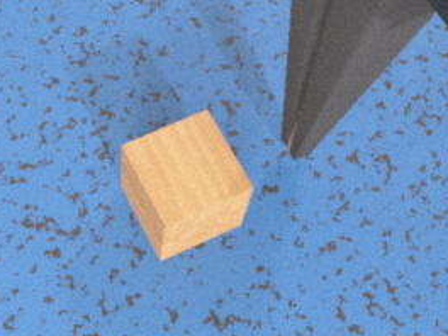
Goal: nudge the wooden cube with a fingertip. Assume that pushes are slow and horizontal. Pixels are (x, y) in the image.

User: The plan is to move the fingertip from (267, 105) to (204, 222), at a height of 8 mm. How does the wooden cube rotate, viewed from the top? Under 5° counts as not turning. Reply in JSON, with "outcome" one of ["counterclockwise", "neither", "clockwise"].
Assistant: {"outcome": "clockwise"}

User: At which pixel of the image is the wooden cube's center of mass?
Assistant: (183, 186)

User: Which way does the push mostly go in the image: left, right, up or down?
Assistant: down
